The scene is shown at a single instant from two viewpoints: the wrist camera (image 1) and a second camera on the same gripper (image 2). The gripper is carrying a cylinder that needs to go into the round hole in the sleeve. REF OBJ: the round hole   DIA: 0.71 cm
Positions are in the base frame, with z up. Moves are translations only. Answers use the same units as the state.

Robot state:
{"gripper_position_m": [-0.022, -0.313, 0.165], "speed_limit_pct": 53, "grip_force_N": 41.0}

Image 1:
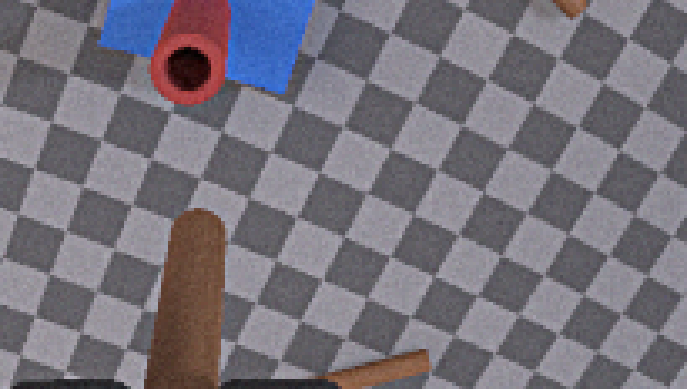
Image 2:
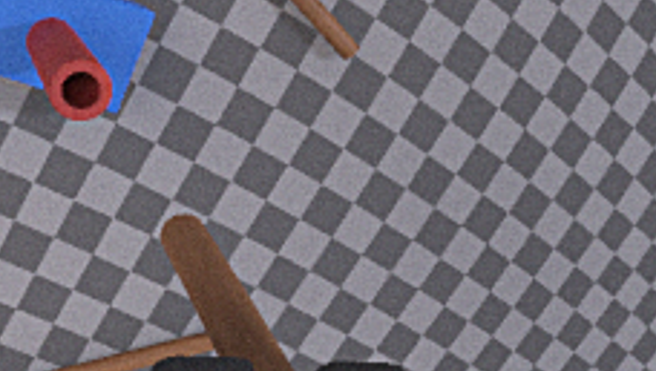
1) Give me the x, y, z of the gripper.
[-0.022, -0.313, 0.165]

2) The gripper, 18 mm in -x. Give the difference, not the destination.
[-0.018, 0.000, 0.000]
